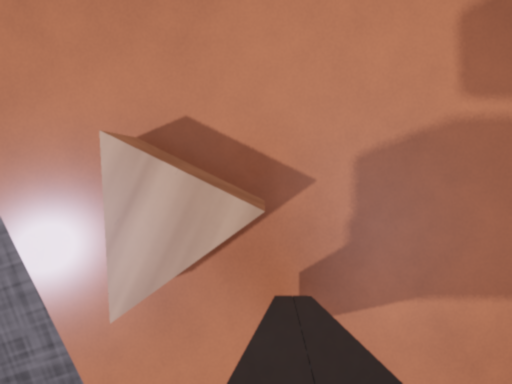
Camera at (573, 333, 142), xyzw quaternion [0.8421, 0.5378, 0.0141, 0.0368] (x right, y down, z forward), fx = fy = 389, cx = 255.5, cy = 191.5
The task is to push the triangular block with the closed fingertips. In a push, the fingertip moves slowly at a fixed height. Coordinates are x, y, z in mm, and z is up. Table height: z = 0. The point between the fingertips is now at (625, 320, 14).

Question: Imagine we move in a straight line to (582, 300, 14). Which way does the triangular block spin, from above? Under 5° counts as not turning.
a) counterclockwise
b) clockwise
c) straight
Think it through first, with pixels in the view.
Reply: The push goes from (292, 318) to (183, 228).
In the view, it goes mostly left.
The center of mass is at (170, 215).
The push's line passes through the center of mass.
Pushing left, through the center of mass, slides it with almost no turn.
Answer: c
